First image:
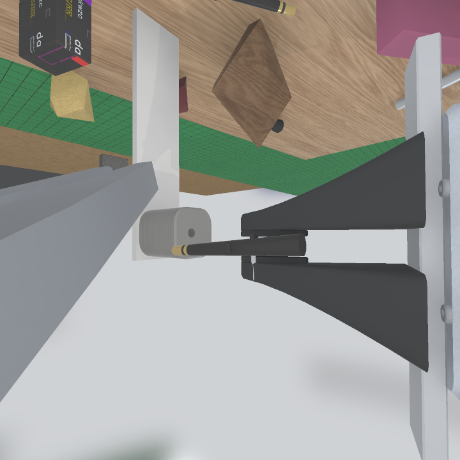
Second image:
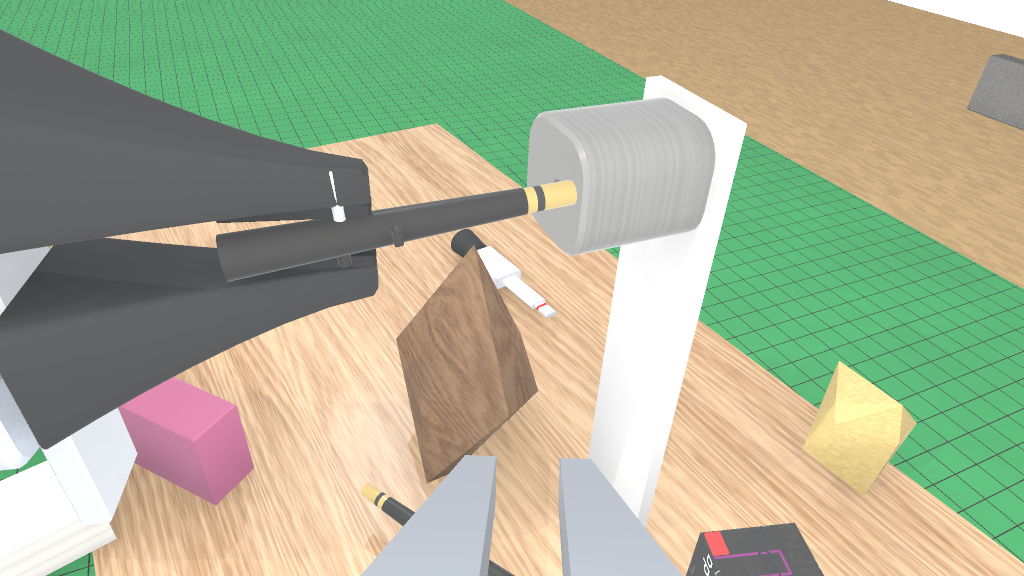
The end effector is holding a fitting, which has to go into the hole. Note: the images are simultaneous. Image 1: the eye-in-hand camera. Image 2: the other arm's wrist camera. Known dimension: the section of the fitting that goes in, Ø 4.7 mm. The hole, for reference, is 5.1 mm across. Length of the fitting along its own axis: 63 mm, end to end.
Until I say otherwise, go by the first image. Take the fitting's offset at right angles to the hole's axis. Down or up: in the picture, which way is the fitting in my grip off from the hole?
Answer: down
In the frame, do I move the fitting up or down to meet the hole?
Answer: up
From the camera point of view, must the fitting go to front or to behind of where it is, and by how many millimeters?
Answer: To behind, 16.1 mm
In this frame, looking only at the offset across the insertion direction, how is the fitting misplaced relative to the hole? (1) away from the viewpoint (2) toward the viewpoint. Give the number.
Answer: 2
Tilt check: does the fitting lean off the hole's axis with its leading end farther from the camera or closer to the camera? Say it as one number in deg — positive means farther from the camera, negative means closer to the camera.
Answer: -3.9
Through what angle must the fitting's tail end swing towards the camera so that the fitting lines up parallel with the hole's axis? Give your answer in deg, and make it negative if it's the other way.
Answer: 3.9
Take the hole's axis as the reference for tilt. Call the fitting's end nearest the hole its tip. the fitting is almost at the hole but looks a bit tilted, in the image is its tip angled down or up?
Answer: its tip is angled down.
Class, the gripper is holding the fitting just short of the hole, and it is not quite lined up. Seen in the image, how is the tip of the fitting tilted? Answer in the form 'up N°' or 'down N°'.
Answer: down 3.7°
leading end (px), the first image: [175, 250]
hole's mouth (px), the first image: [191, 232]
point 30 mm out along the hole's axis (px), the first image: [235, 232]
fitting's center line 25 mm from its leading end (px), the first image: [216, 248]
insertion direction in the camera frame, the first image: [-0.79, 0.01, 0.62]
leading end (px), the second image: [572, 192]
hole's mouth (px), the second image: [557, 190]
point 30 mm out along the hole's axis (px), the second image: [425, 212]
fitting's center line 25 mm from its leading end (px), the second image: [444, 216]
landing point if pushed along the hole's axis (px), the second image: [598, 187]
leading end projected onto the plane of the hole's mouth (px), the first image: [167, 250]
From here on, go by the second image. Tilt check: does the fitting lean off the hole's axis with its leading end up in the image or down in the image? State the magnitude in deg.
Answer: 1.0° up
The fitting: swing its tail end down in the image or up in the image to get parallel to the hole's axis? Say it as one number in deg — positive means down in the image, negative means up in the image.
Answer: -1.0
